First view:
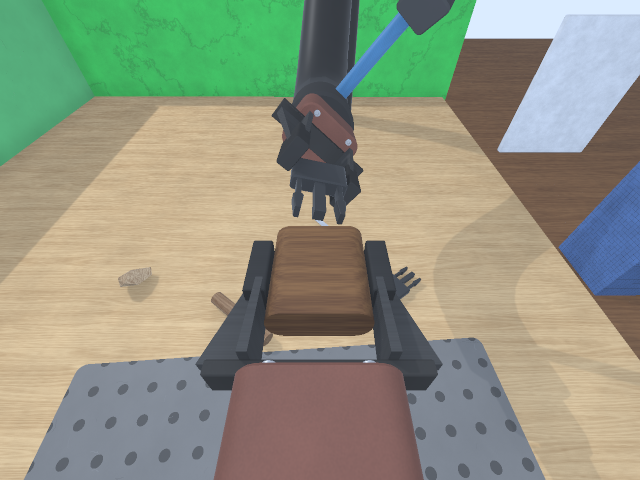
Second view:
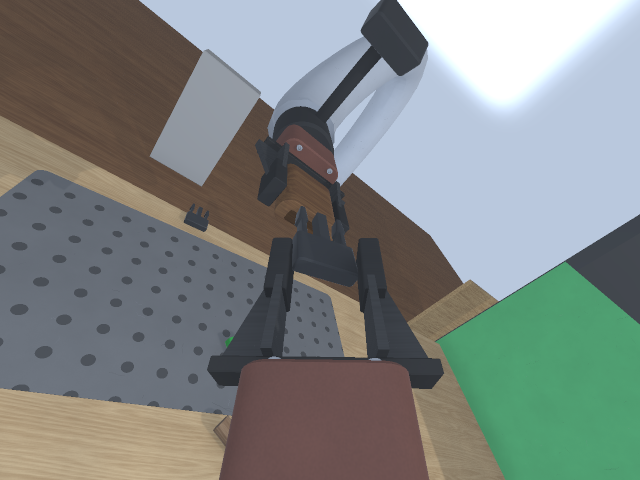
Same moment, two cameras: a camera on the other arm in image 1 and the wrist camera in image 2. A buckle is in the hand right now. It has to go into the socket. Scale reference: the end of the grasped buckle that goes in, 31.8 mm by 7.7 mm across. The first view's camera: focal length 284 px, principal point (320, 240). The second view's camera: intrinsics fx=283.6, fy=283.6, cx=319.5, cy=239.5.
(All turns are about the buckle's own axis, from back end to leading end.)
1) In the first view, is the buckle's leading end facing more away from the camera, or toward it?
toward
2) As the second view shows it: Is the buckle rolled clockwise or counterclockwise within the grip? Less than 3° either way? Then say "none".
clockwise
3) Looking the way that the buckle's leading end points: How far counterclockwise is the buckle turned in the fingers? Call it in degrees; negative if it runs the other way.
-28
